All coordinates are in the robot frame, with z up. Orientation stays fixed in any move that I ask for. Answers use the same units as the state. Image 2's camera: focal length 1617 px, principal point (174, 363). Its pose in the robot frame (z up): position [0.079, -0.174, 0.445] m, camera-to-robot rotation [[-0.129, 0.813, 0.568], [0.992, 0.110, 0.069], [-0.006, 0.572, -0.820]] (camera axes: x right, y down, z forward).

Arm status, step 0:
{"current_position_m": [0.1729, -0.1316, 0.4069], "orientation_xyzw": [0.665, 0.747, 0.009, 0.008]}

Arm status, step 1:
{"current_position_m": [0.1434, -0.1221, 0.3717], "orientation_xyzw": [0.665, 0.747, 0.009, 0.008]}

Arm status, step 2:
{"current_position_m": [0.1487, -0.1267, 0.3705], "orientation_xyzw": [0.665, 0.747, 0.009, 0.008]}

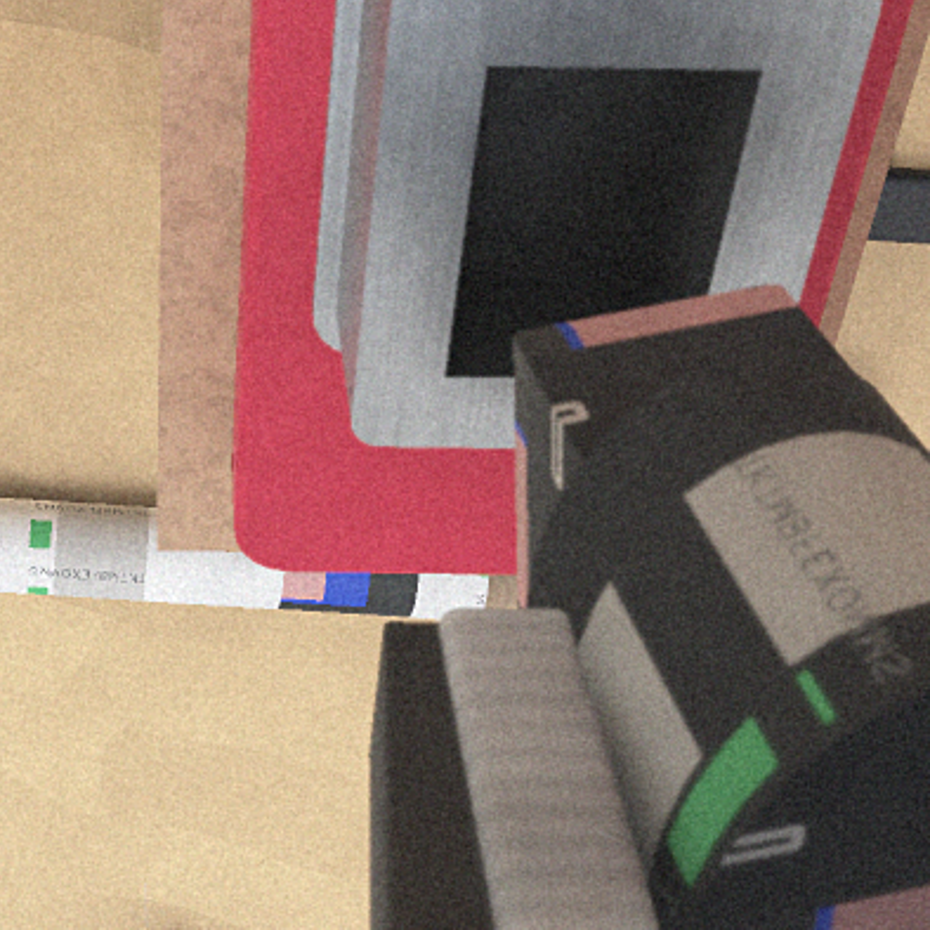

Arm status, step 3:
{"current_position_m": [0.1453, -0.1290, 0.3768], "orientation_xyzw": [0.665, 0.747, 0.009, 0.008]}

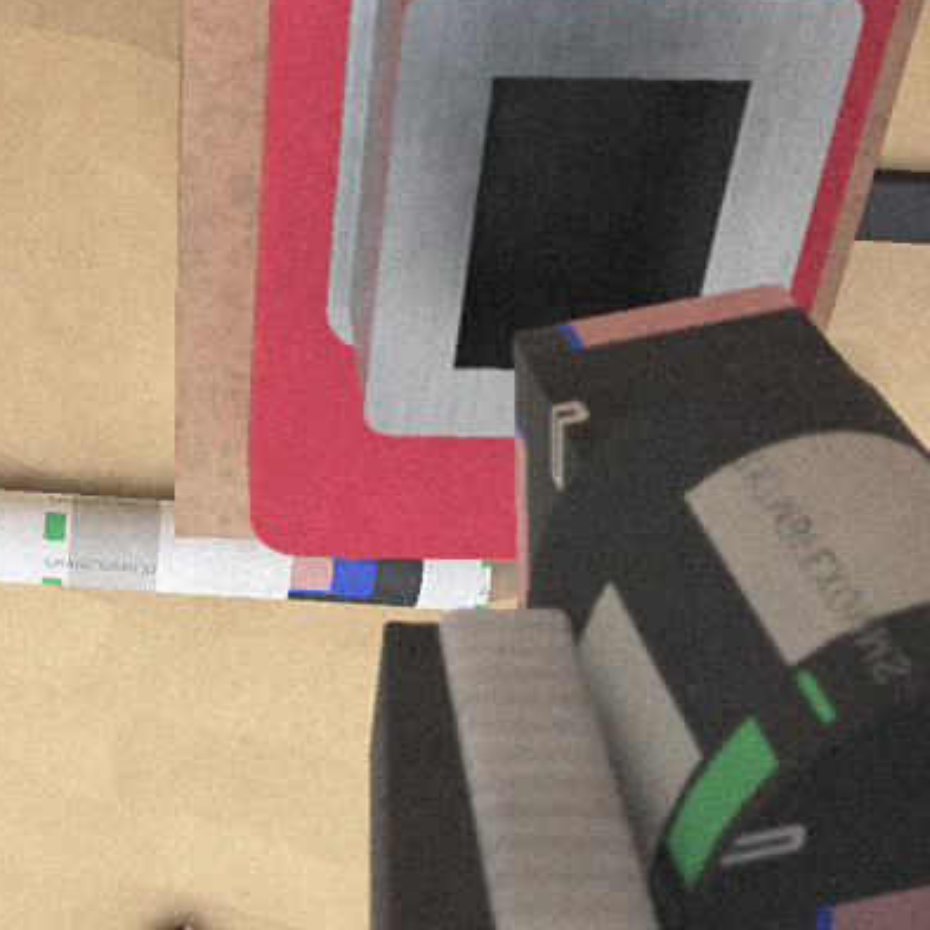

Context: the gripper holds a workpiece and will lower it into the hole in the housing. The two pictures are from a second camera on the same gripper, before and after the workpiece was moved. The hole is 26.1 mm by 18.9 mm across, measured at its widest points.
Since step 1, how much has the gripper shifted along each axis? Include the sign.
[0.0019, -0.0069, 0.0051]
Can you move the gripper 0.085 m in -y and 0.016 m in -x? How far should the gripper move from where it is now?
[-0.0160, -0.0850, 0.0000]
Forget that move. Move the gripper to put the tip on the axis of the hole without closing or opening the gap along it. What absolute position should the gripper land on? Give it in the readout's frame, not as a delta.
[0.1393, -0.1296, 0.3768]
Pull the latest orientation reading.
[0.665, 0.747, 0.009, 0.008]
